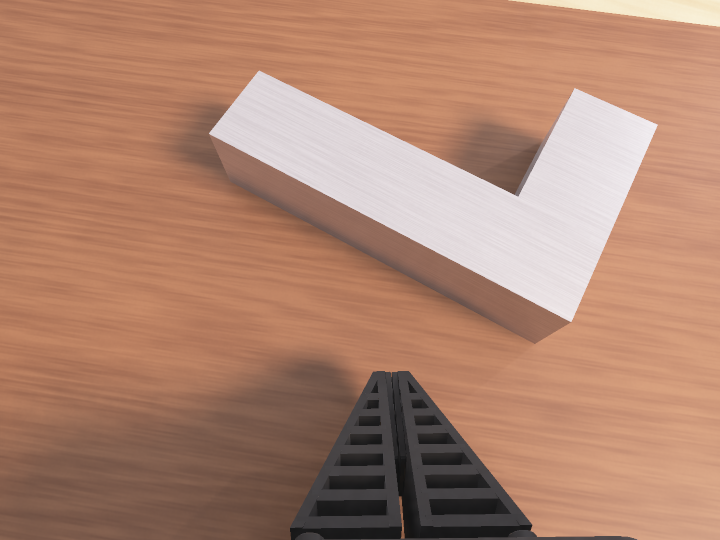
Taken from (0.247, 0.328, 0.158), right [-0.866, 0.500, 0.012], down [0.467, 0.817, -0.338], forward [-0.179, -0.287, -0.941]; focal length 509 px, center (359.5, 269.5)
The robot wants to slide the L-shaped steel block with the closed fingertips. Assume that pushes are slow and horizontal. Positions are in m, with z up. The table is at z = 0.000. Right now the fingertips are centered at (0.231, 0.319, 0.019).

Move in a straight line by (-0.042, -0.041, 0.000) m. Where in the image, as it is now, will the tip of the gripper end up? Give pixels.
(438, 202)

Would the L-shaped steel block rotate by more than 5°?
No

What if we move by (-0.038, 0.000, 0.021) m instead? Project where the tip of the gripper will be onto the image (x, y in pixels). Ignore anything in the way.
(529, 301)
